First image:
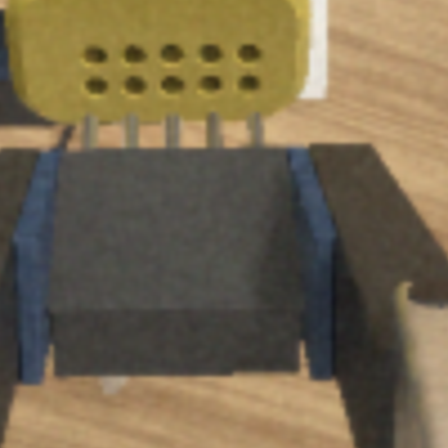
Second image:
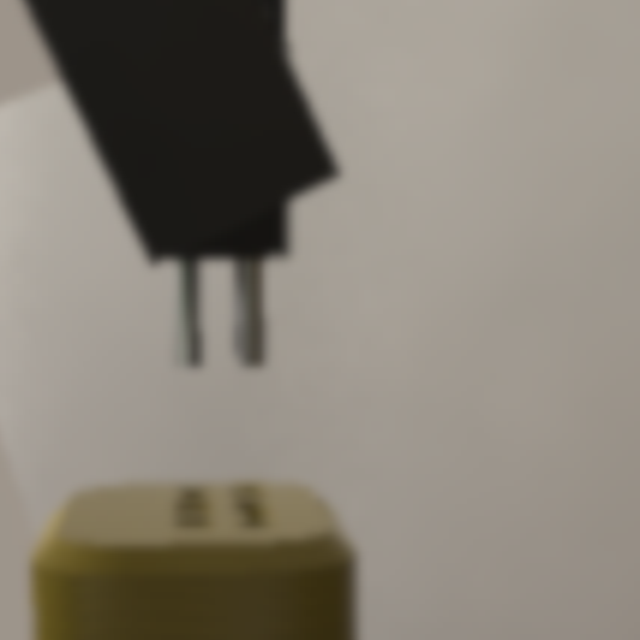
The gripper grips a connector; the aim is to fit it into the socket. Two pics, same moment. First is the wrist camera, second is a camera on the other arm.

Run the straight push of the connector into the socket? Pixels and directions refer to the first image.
Yes. It's lined up and straight, so guide it straight in.
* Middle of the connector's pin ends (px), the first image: (172, 135)
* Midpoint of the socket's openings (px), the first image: (171, 71)
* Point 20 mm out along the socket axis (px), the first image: (173, 172)
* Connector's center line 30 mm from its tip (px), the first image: (175, 316)
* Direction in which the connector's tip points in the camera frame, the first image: [0.00, -0.62, 0.79]
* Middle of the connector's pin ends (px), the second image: (219, 358)
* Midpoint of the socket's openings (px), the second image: (222, 506)
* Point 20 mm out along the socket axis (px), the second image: (217, 277)
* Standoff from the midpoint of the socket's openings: 13.0 mm
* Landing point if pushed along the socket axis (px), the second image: (222, 506)
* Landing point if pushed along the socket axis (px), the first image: (171, 71)
